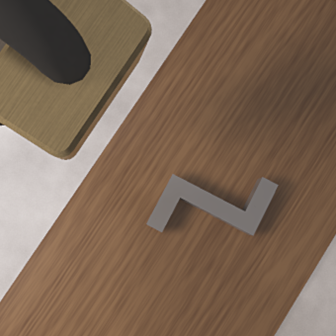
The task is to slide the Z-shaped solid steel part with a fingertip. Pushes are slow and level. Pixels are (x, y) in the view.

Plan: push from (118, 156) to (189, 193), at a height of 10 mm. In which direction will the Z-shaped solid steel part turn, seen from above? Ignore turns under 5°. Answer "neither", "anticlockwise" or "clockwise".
neither
